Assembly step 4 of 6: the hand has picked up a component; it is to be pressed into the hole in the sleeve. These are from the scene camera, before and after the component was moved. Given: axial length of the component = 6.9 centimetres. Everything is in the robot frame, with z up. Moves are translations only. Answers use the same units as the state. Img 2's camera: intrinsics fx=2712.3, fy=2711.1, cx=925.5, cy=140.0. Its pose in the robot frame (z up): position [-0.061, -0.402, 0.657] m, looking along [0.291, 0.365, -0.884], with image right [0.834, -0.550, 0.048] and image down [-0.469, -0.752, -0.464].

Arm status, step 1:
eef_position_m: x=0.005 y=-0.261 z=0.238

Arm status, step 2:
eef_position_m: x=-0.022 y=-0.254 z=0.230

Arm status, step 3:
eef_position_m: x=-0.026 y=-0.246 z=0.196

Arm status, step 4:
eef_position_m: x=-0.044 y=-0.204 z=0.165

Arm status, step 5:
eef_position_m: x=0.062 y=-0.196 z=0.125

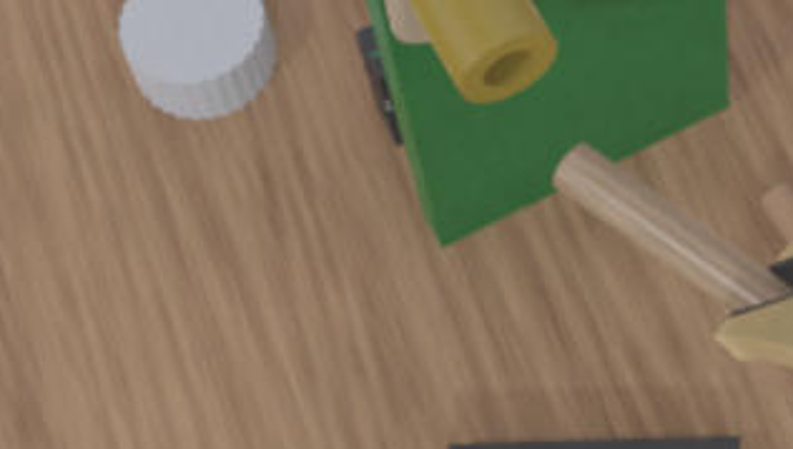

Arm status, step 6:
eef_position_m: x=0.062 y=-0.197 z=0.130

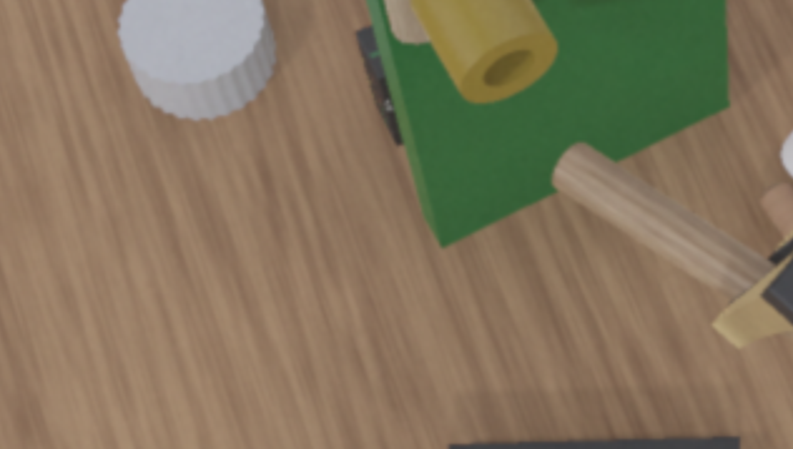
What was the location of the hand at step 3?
x=-0.026 y=-0.246 z=0.196
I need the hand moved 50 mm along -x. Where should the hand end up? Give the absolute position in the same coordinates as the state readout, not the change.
x=0.012 y=-0.197 z=0.130
